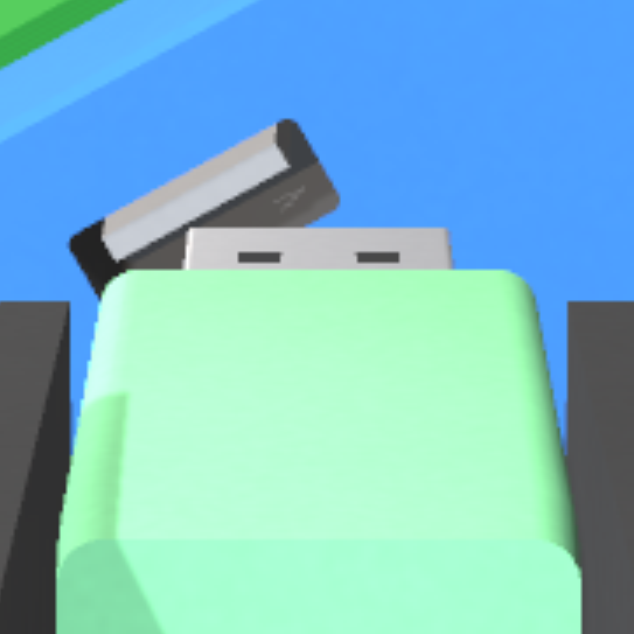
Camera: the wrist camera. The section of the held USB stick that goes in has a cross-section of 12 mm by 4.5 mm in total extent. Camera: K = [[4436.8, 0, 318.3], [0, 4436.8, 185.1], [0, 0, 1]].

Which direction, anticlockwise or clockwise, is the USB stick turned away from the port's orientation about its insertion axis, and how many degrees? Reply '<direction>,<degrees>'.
clockwise,29
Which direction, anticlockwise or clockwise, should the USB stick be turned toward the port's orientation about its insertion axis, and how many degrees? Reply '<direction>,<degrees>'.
anticlockwise,29
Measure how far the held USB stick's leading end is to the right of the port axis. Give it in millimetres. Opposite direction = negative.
5
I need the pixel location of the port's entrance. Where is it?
(204, 222)
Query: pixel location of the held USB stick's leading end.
(318, 273)
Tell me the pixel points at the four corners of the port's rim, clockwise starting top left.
(63, 239), (292, 114), (345, 205), (116, 329)
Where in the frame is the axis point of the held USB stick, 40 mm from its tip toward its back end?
(318, 548)
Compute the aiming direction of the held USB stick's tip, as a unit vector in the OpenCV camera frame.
[0.00, -0.24, 0.97]
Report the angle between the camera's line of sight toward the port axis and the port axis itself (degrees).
14°
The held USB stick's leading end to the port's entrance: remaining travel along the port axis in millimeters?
Hard to tell from nearly end-on: roughly 0 to 19 mm. A side view would help.
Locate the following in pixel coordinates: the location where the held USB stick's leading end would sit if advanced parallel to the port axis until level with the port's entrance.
(318, 225)
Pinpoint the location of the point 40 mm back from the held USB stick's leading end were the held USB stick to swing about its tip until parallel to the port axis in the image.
(318, 548)
